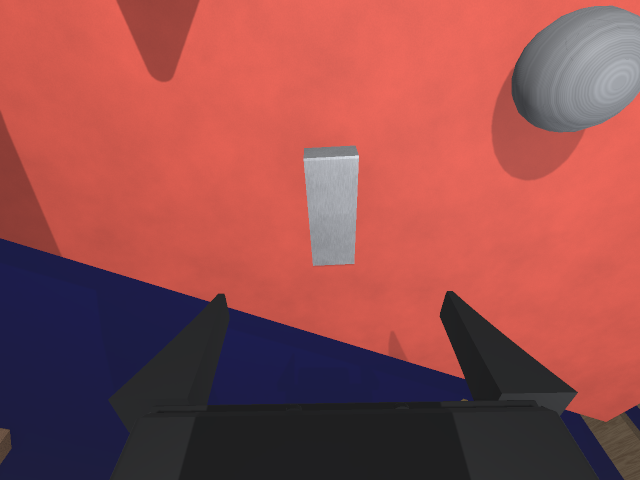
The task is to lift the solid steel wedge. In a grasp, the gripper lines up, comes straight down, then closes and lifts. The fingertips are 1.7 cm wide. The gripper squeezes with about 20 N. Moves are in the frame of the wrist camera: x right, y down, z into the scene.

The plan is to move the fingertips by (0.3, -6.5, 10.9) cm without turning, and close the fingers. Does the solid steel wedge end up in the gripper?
Yes

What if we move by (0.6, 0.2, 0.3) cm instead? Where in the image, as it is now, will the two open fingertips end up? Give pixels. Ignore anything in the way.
(242, 307) and (453, 305)

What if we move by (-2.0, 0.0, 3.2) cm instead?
(209, 294) and (389, 292)

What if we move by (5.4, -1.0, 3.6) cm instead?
(335, 275) and (510, 274)

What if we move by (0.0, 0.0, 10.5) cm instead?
(264, 279) and (394, 278)
